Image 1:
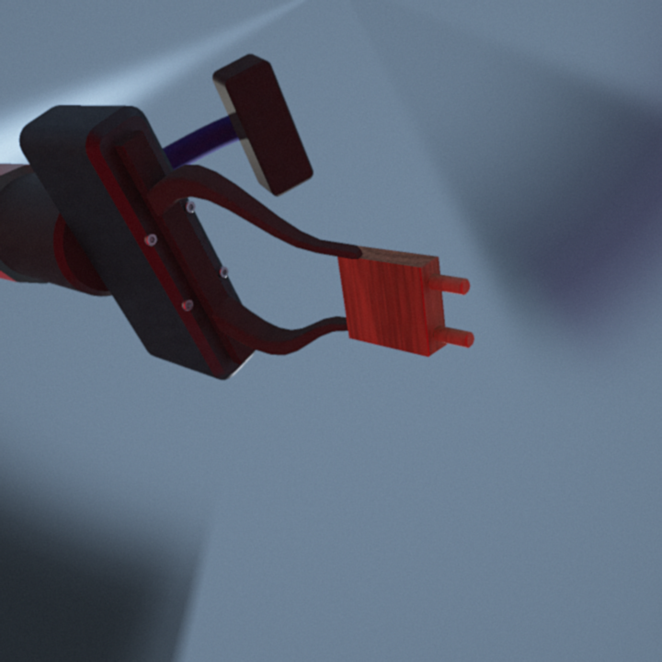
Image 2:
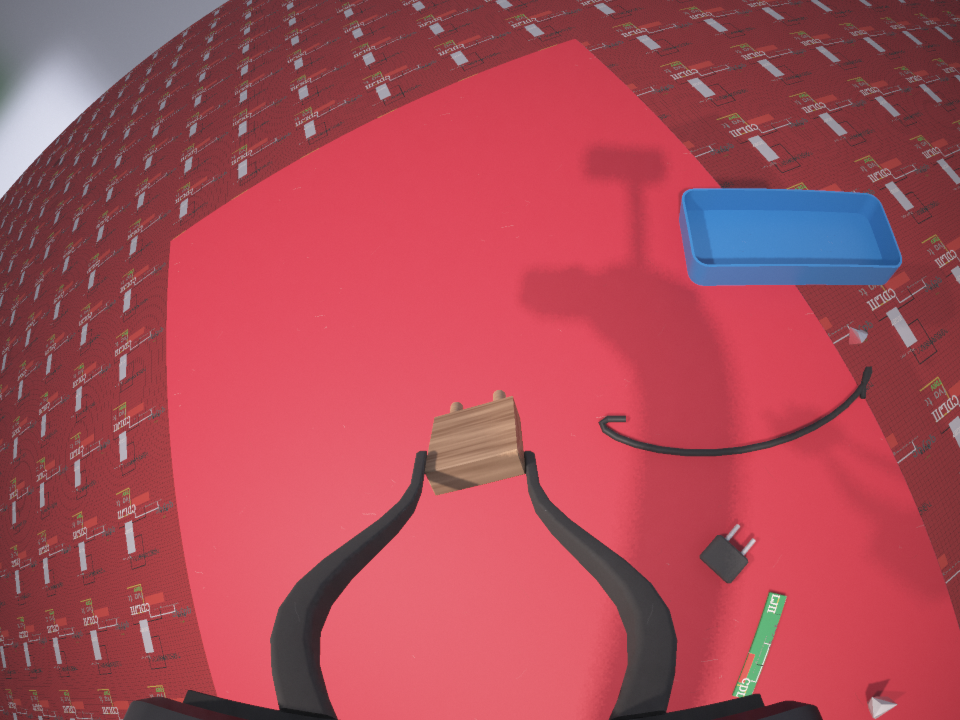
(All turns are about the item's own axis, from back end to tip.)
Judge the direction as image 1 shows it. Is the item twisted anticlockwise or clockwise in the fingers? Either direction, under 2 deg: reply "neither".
clockwise

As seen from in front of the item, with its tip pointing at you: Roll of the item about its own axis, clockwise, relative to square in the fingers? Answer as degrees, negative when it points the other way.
18.1

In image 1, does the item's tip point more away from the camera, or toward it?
toward
